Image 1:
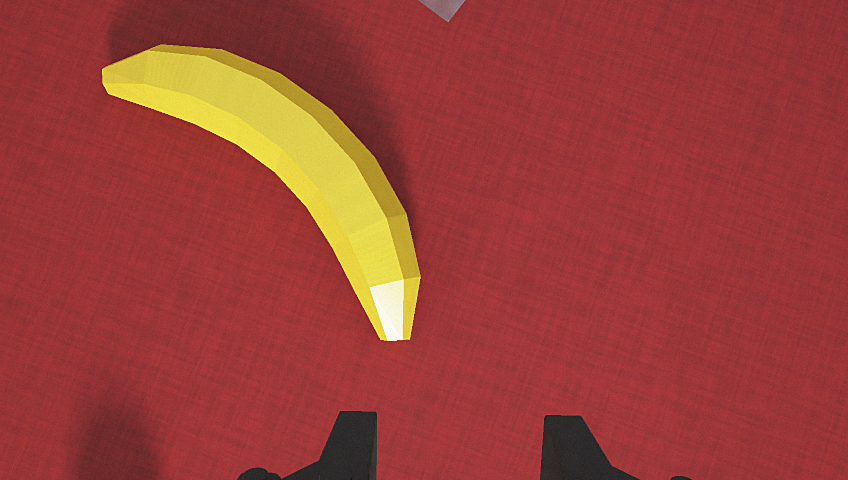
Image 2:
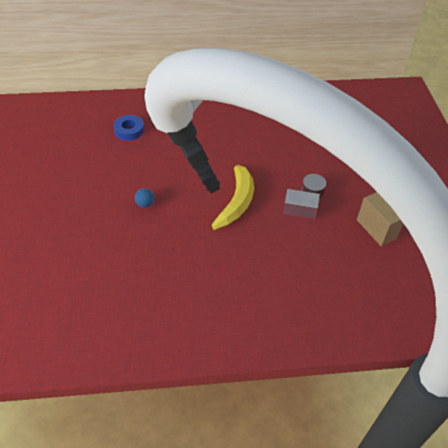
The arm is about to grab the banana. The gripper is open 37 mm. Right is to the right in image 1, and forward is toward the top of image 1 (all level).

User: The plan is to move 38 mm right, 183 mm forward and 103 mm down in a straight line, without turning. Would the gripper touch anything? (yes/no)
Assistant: no
